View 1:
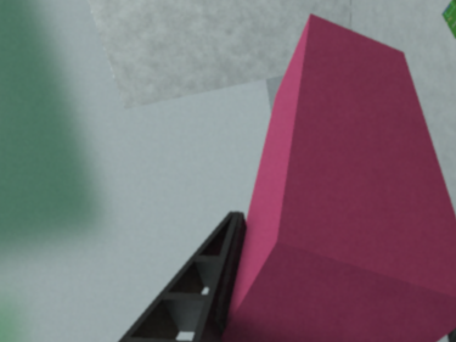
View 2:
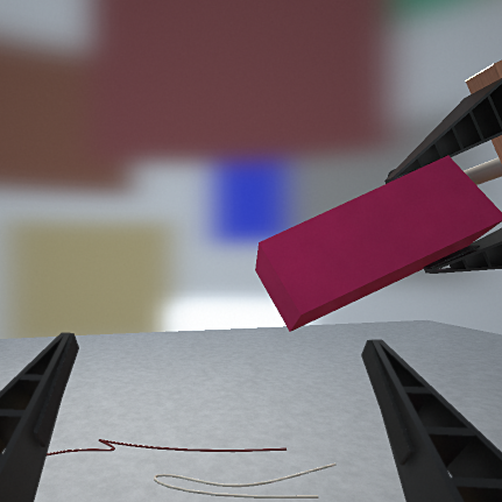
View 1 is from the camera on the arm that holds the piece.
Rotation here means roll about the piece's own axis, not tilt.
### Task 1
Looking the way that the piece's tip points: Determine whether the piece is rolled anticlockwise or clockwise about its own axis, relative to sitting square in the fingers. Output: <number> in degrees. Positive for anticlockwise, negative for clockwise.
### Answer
-24
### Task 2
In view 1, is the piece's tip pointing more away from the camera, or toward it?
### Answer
away
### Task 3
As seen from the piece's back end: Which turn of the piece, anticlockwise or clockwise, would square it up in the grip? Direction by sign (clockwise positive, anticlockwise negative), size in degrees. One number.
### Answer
-24
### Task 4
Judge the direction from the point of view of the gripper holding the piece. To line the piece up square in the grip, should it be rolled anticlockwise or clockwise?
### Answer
anticlockwise
